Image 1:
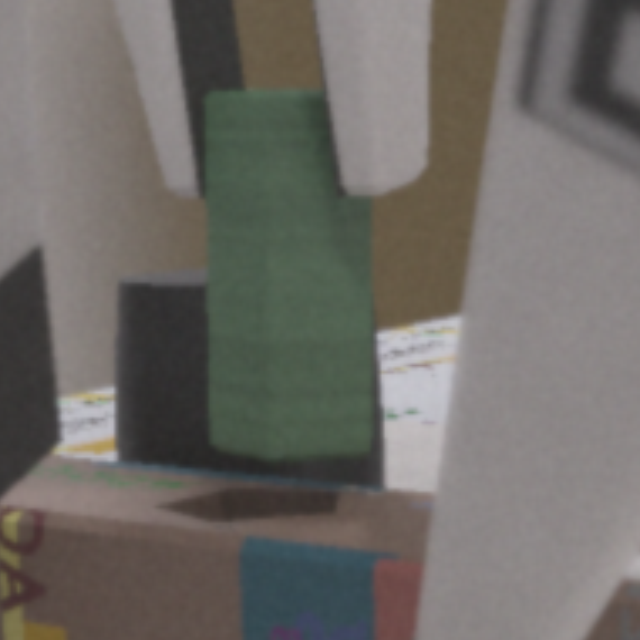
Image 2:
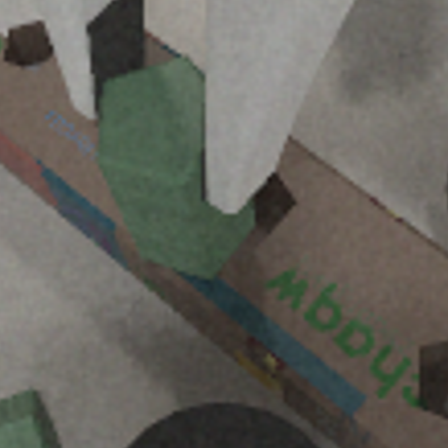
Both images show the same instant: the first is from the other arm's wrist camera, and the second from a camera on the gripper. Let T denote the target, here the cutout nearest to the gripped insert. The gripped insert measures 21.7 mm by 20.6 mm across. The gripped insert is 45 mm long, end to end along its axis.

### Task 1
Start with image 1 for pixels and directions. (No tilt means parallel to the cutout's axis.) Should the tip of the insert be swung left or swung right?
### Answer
It should be swung right.
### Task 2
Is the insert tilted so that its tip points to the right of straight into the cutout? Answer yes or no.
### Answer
no
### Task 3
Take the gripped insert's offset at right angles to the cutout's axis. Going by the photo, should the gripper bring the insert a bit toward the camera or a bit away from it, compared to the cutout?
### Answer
A bit toward the camera, 7.5 mm.
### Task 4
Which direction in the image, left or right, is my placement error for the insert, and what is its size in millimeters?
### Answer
Right, 5.9 mm
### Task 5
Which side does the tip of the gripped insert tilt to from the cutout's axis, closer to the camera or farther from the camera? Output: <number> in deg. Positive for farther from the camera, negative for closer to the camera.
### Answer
+1.4
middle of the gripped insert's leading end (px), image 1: (298, 449)
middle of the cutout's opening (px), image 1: (254, 503)
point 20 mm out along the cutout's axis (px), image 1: (248, 344)
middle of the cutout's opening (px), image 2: (228, 198)
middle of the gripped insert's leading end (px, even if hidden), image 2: (194, 226)
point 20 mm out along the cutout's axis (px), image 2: (221, 157)
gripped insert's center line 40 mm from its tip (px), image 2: (164, 130)
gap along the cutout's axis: 5.6 mm
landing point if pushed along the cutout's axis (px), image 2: (197, 236)
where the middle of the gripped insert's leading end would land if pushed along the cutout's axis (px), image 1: (299, 492)
